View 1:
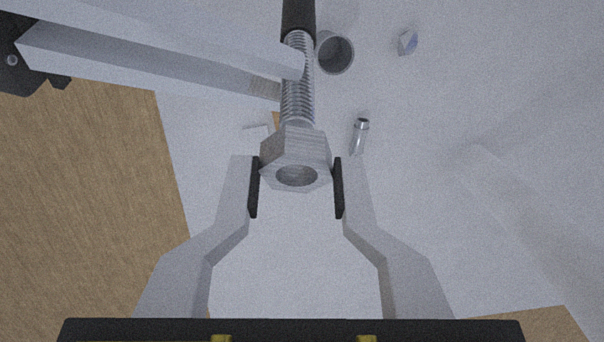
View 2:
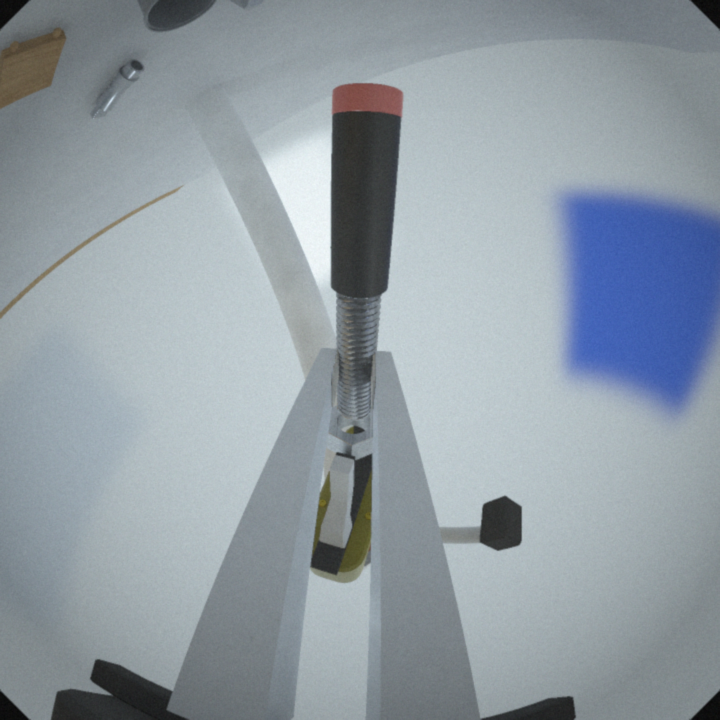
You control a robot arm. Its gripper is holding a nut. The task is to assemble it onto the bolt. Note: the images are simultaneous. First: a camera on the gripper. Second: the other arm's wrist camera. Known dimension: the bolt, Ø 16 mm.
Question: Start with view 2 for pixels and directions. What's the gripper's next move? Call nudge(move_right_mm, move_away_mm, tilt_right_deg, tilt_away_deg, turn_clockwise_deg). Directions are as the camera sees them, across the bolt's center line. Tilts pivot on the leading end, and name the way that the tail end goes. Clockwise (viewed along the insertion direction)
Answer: nudge(0.0, -0.1, 0, 0, 0)
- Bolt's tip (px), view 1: [297, 130]
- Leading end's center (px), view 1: [297, 147]
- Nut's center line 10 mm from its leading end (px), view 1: [296, 168]
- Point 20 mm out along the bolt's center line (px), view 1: [296, 170]
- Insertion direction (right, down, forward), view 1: [0.00, -0.84, 0.54]
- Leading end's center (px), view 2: [353, 420]
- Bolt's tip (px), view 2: [354, 408]
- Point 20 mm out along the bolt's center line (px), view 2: [353, 435]
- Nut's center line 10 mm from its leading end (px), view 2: [353, 433]
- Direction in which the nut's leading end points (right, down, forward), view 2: [0.04, -0.78, -0.62]
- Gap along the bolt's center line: 0.88 cm
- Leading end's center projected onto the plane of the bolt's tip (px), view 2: [354, 408]
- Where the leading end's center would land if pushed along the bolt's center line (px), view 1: [297, 130]
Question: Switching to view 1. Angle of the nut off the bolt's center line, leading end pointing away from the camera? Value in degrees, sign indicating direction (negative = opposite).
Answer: -0.1
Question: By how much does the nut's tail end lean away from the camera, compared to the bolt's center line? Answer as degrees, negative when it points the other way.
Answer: 0.1
